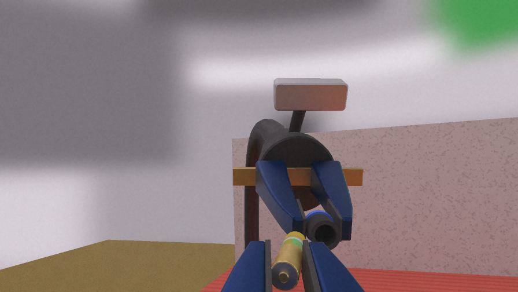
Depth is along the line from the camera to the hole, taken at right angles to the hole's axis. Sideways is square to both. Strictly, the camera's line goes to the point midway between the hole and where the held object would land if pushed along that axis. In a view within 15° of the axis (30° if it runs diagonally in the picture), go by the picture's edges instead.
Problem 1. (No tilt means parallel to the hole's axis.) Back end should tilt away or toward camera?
away

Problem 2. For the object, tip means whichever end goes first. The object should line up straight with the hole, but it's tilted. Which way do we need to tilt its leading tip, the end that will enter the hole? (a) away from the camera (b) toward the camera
b

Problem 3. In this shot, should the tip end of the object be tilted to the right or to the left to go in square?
It should be tilted to the left.

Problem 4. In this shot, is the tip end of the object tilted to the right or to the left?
It's tilted to the right.

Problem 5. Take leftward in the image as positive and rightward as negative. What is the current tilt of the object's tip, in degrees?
-9°

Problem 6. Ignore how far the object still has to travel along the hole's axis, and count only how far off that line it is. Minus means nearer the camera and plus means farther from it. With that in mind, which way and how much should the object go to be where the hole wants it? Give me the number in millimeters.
+14.6 mm

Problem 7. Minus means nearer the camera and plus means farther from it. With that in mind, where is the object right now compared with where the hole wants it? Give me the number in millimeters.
-14.6 mm

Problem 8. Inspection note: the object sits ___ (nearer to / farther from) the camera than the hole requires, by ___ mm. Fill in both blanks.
Nearer to, 14.6 mm

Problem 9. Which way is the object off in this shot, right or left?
It's off to the left.
